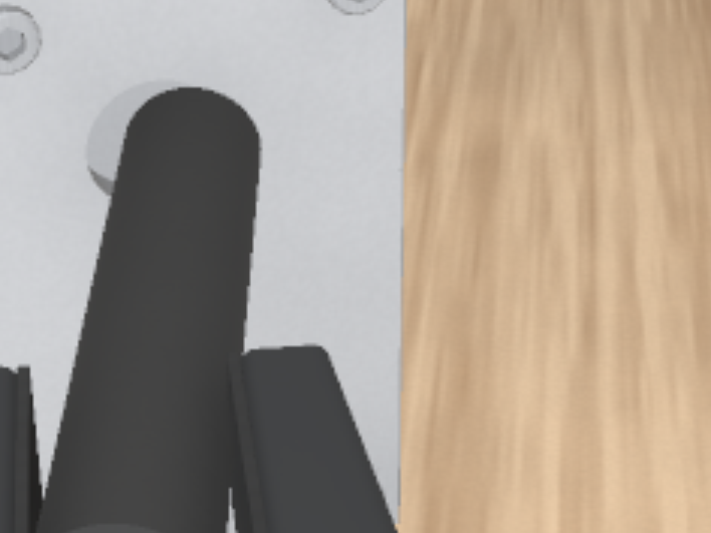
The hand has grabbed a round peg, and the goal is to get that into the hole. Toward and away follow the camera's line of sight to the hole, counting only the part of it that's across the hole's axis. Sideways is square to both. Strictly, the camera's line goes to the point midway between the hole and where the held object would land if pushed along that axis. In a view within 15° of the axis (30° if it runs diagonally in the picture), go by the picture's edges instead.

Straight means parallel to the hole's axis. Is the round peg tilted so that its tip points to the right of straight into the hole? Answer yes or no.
yes
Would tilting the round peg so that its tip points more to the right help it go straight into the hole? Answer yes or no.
no
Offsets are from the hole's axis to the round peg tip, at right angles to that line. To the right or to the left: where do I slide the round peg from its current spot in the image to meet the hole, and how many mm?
To the left, 2.8 mm
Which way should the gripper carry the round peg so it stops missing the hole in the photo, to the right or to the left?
It should carry it to the left.
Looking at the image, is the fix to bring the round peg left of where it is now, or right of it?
The fix is to bring it left.
